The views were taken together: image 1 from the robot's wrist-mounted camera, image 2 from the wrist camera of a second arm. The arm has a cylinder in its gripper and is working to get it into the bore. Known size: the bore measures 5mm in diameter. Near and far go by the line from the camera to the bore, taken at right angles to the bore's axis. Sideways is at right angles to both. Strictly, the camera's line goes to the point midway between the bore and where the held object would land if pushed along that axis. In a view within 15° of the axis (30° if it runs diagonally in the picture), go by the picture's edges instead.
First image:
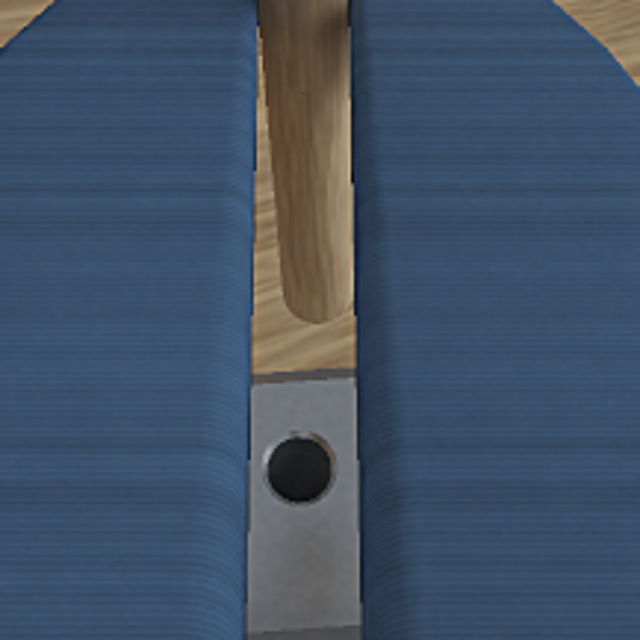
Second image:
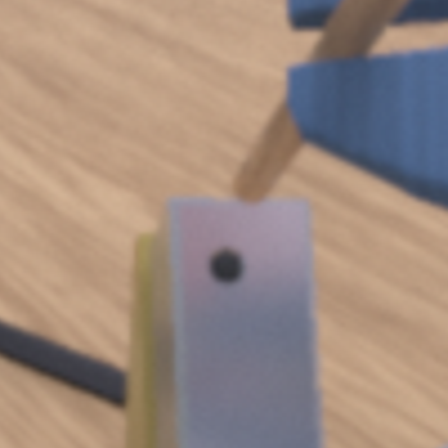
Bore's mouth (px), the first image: [299, 467]
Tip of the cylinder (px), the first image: [317, 289]
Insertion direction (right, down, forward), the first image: [0.00, 0.56, 0.83]
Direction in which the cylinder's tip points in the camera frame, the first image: [0.02, 0.54, 0.84]
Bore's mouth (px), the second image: [227, 266]
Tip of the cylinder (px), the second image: [250, 186]
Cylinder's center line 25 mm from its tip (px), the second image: [299, 112]
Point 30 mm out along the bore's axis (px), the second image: [268, 199]
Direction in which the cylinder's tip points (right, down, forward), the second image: [-0.12, 0.19, 0.97]
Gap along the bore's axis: 31 mm
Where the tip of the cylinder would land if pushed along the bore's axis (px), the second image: [211, 257]
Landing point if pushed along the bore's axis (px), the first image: [316, 436]
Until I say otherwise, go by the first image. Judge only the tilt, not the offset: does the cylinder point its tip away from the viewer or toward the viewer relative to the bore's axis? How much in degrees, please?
Away, 1°
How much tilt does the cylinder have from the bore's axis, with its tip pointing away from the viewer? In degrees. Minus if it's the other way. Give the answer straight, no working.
+1
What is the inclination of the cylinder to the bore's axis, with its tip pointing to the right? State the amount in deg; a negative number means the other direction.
+1
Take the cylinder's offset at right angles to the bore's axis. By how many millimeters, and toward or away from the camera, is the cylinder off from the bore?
2 mm away from the camera.
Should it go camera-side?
Yes.
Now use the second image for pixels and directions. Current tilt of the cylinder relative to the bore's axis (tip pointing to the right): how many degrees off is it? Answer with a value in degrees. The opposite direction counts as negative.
-2
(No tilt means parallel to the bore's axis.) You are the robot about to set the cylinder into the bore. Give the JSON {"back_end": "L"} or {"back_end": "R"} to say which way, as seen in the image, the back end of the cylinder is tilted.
{"back_end": "R"}
